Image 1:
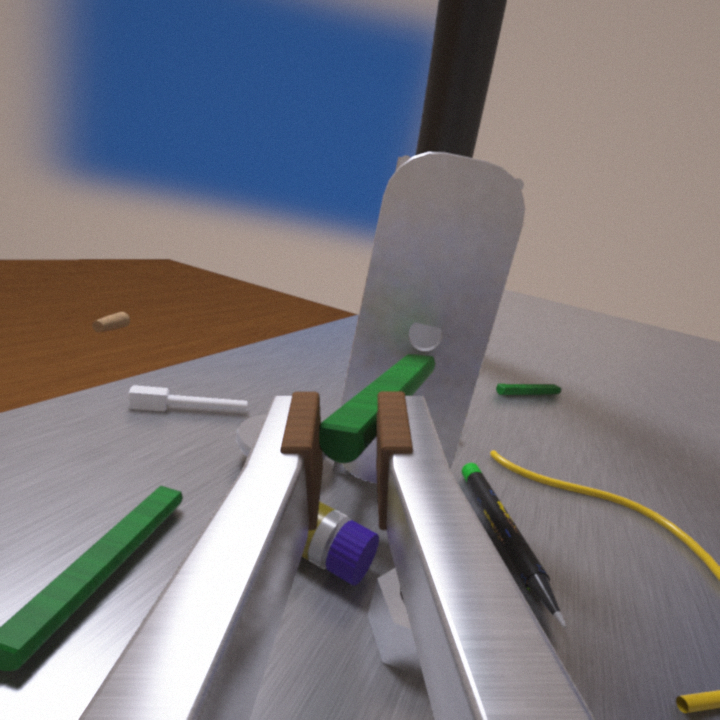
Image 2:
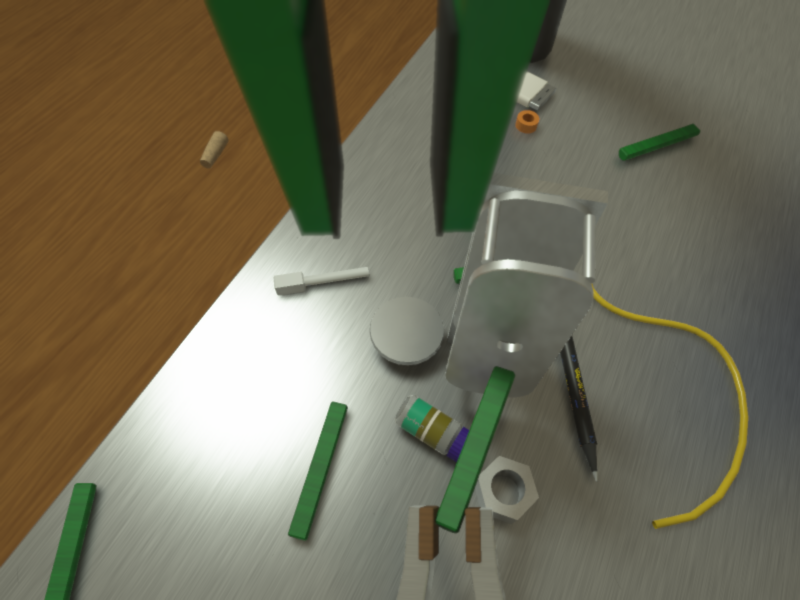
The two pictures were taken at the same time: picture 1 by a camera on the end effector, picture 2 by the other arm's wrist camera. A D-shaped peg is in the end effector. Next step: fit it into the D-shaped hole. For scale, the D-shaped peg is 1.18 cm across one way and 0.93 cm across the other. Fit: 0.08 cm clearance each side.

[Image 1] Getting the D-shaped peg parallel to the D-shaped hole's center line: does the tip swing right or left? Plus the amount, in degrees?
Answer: Left, 13°

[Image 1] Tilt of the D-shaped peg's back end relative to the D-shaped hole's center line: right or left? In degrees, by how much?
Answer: Left, 13°
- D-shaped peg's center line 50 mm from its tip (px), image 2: [471, 460]
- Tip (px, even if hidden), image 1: [420, 362]
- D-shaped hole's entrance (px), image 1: [425, 335]

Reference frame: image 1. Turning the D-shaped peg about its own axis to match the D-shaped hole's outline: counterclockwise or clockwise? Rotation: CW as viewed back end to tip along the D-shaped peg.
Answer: Clockwise

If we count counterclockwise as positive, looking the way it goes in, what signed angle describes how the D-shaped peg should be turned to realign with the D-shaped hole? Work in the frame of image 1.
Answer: -11°

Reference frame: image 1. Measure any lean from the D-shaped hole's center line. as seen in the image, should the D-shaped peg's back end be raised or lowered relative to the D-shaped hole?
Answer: it should be lowered.

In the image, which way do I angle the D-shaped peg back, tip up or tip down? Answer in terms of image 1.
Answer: Tip up
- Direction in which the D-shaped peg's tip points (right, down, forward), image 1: [0.34, -0.21, 0.92]
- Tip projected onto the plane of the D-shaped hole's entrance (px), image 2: [506, 353]
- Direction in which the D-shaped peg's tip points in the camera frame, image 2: [0.40, -0.78, 0.47]
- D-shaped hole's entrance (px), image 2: [509, 345]
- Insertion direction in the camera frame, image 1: [0.12, -0.27, 0.95]
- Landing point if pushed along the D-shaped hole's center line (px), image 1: [420, 356]
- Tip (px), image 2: [504, 370]
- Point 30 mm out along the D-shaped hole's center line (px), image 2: [504, 401]
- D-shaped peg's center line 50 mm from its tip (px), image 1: [381, 399]

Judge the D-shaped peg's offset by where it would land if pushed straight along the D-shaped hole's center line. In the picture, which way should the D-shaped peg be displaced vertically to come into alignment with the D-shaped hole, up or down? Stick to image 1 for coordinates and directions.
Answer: Up

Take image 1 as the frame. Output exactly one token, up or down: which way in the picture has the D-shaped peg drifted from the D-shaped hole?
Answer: down
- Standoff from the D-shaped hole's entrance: 10 mm

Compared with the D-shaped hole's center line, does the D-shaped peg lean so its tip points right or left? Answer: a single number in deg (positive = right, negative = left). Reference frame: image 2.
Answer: 13

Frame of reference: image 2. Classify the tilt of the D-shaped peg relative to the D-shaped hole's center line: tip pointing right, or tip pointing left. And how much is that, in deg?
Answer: Right, 13°

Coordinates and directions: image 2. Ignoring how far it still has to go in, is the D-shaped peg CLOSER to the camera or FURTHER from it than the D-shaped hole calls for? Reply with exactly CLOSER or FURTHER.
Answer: FURTHER
